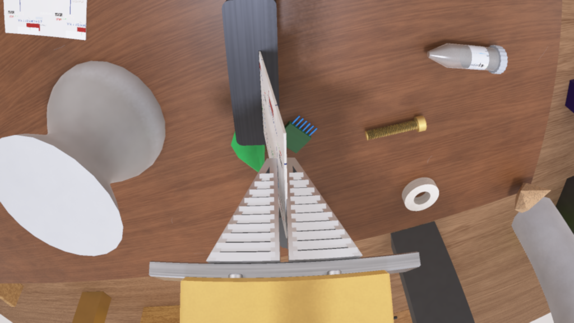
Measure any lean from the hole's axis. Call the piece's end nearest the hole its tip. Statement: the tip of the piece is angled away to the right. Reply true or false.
false
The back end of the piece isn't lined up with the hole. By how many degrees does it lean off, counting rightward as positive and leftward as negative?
+8°
